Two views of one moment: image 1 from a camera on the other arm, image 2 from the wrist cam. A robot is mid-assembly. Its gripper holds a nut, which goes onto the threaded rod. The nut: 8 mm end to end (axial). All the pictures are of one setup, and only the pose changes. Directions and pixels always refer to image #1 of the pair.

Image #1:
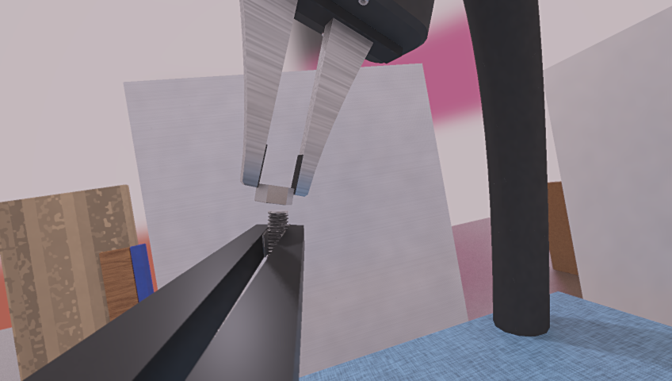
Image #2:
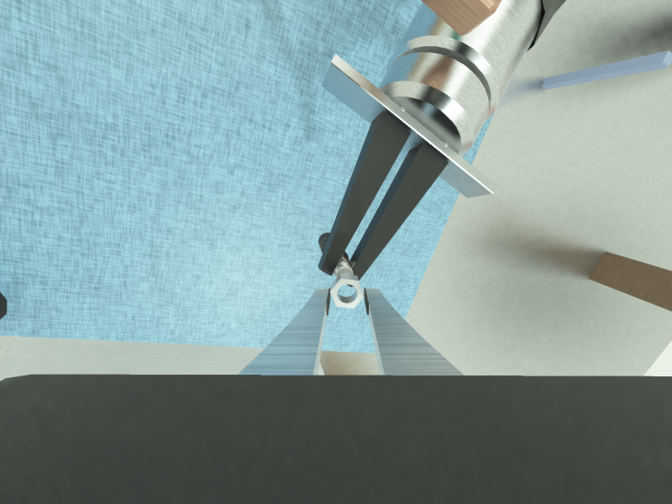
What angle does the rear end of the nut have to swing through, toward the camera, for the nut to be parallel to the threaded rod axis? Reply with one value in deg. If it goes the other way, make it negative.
1
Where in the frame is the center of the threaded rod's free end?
(278, 210)
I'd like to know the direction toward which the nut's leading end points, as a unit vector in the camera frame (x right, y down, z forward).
[-0.13, 0.99, -0.04]

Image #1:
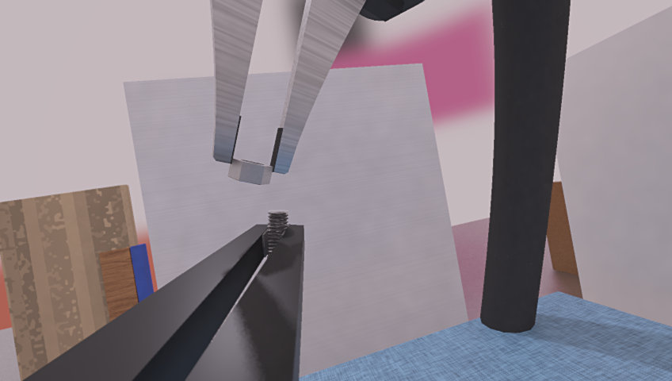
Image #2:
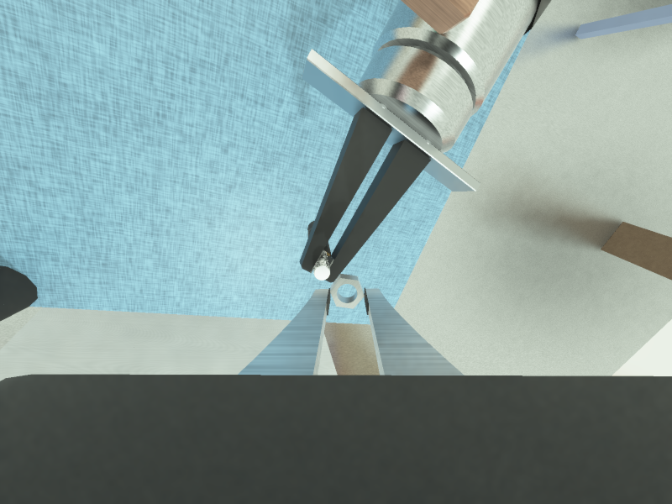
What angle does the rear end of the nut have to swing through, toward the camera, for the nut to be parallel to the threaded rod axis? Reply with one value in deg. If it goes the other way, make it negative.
-8
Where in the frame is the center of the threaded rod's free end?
(278, 210)
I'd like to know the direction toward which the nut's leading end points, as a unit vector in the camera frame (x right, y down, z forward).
[-0.23, 0.97, 0.10]
